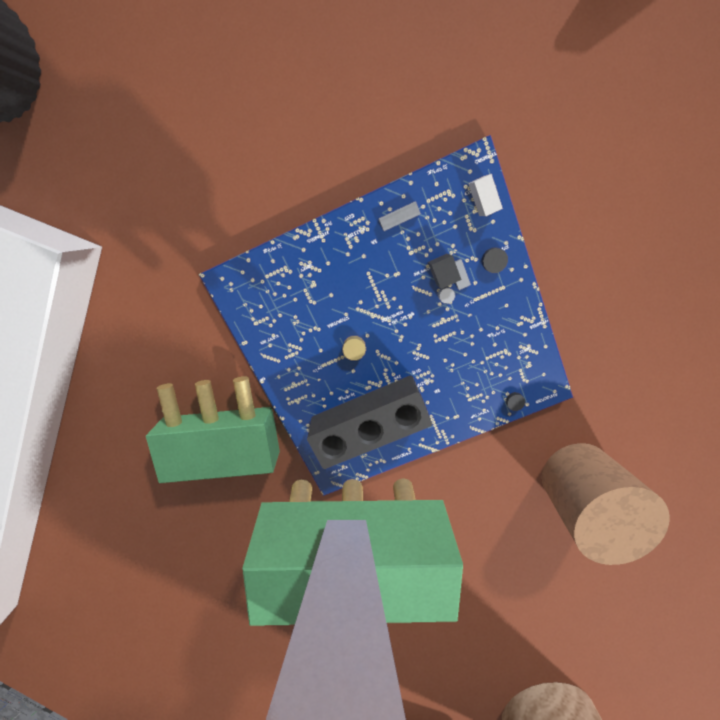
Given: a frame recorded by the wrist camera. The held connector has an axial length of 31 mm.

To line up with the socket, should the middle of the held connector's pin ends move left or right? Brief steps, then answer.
Leading end at (352, 487), socket at (369, 431)
Gap along the axis ≈ 26.6 mm
Pushed straight in, it lands at (352, 433)
Its miss has a component of 16.8 px left
Scale that way ≈ 3.38 px/mm
Offset = 16.8 / 3.38 = 5.0 mm
Answer: right
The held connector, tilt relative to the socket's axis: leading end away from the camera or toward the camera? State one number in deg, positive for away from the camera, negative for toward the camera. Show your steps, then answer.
If it were straight, the held connector would be seen about 35° from end-on
It's seen about 36° from end-on
Its rear end leans 36 - 35 = 1° away from the camera, so its leading end points toward the camera
Answer: -1
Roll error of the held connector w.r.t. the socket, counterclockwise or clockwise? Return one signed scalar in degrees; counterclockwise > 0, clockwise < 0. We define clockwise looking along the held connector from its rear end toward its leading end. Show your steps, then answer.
Across its leading end, its midline runs from (292, 488) to (411, 486)
Matched to the socket, that would run from (299, 508) to (407, 466)
So it's rolled about 24° clockwise
Answer: -24
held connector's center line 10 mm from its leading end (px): (352, 516)
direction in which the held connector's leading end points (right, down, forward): [-0.02, -0.34, 0.94]
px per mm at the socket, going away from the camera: 3.0
